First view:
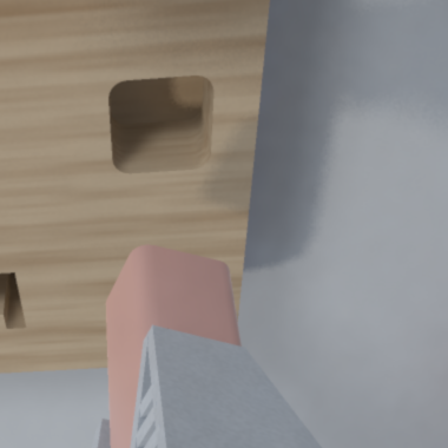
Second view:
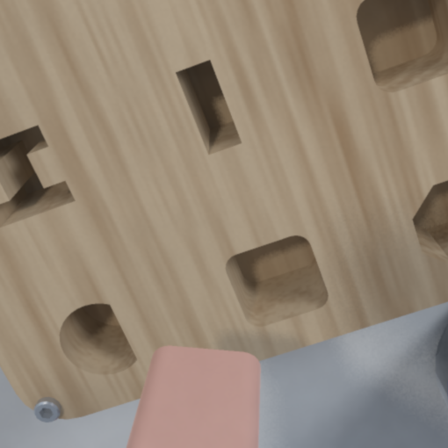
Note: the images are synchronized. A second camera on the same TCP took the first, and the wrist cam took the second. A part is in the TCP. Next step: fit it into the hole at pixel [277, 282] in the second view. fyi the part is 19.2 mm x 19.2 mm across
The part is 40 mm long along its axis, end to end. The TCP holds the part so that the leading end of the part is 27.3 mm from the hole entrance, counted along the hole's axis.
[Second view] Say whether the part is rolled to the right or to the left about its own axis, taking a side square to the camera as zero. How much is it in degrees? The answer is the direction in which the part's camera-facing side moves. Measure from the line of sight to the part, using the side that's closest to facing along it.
5° left

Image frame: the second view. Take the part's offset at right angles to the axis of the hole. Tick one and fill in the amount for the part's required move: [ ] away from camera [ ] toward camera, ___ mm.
Toward camera, 3.7 mm

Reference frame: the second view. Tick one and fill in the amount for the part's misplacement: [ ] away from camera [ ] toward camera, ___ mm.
Away from camera, 3.7 mm

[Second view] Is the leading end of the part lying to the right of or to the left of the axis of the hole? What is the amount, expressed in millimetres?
15.9 mm left

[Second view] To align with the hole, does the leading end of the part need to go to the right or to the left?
right

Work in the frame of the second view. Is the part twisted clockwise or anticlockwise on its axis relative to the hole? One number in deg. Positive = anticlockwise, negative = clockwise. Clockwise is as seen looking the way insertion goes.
-22

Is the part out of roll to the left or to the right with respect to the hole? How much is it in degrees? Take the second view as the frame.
22° right

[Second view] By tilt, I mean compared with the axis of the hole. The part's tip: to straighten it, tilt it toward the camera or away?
Away, by 2°.

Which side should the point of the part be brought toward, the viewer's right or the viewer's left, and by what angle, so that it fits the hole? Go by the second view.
The viewer's left, 5°

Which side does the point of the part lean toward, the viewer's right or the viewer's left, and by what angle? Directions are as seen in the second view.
The viewer's right, 5°
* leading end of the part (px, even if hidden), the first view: [165, 285]
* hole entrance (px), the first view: [161, 127]
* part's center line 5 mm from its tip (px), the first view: [167, 305]
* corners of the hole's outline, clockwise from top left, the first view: [107, 81], [214, 73], [210, 168], [113, 174]
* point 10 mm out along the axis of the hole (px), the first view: [164, 156]
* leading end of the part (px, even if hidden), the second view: [205, 389]
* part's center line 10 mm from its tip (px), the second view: [198, 436]
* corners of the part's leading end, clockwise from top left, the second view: [156, 344], [257, 353], [252, 431], [157, 422]
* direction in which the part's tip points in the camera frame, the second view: [0.08, -0.33, 0.94]
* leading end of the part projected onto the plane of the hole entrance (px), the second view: [208, 301]
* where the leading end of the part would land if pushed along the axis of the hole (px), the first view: [157, 198]

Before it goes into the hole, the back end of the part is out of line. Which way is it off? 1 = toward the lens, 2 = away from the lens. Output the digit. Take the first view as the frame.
2

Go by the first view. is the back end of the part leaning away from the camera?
yes
